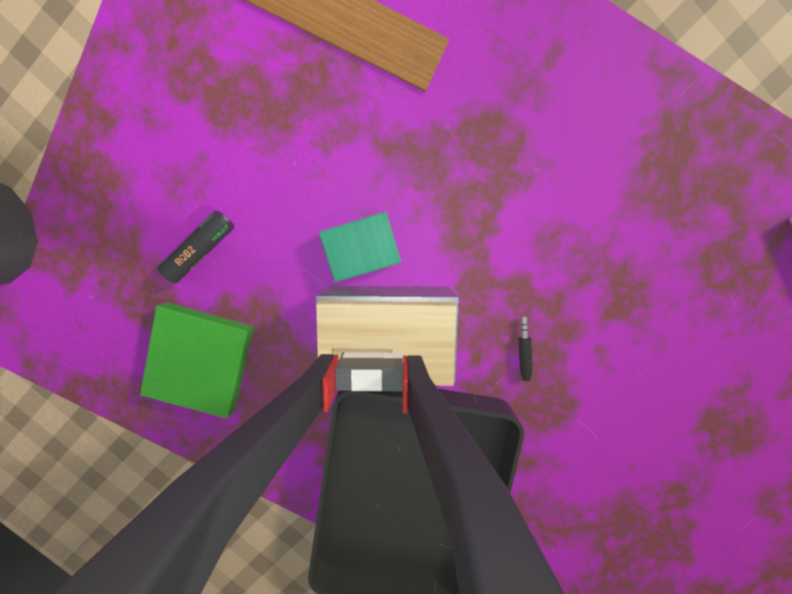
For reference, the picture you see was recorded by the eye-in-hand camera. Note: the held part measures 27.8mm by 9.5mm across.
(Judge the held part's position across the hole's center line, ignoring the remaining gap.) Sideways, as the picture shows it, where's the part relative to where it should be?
Too far right
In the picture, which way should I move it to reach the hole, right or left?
left
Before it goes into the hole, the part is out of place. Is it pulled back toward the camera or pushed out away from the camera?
Pulled back
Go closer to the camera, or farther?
Farther.
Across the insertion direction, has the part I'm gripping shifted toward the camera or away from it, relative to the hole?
It has shifted toward the camera.
